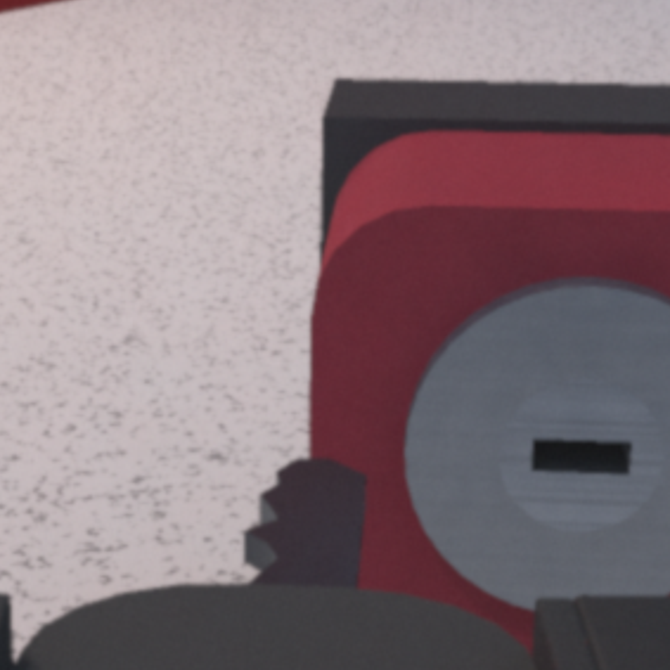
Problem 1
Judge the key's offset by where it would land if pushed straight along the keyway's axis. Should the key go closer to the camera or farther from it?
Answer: Farther
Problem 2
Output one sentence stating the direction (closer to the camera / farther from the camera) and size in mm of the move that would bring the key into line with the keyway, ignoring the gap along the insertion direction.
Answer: Move it 9 mm farther from the camera.
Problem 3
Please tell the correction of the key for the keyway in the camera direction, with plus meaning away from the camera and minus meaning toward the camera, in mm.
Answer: +9 mm
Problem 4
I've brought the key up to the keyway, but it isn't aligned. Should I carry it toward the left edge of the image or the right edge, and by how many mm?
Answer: The right edge, 20 mm
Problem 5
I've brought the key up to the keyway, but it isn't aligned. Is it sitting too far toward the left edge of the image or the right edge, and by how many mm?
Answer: The left edge, 20 mm
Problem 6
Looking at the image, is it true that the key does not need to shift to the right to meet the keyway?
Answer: No
